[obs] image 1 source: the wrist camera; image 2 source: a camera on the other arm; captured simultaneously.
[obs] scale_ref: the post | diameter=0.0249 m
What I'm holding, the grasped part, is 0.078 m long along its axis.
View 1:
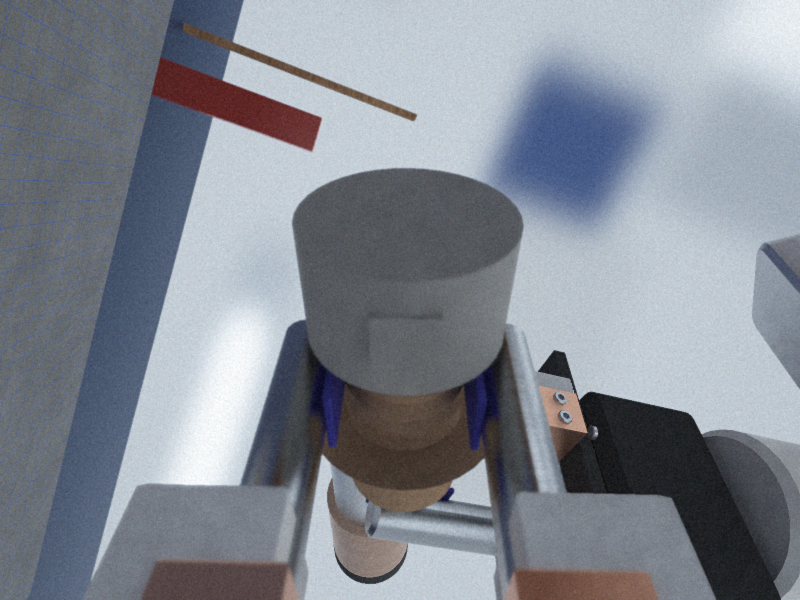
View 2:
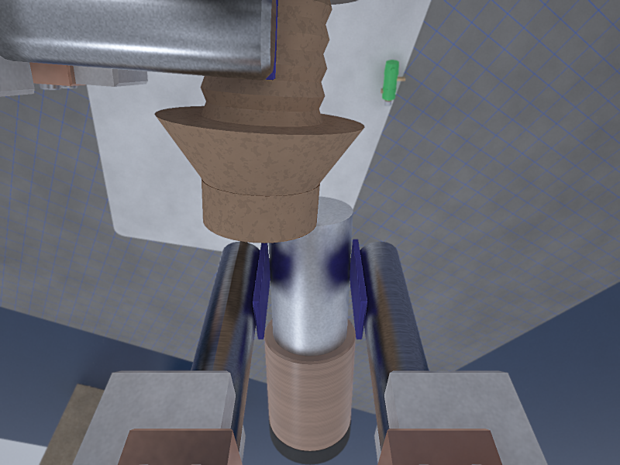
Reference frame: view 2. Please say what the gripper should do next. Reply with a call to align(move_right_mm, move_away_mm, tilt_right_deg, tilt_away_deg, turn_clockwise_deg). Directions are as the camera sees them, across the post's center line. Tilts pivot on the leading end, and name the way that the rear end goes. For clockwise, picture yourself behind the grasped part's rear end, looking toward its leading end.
align(13.6, 10.1, -4, -1, 0)
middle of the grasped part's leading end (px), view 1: (403, 462)
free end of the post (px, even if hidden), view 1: (367, 424)
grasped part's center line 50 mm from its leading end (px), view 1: (405, 329)
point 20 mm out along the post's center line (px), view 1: (365, 382)
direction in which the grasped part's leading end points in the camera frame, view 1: [-0.01, 0.79, 0.62]
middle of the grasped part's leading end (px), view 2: (260, 220)
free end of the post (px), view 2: (309, 209)
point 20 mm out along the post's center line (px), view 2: (309, 140)
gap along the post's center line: 1 mm
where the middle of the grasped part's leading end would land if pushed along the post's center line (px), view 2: (261, 224)
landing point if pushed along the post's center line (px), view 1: (402, 464)
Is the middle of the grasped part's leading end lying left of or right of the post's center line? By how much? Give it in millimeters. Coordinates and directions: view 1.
right, 10 mm
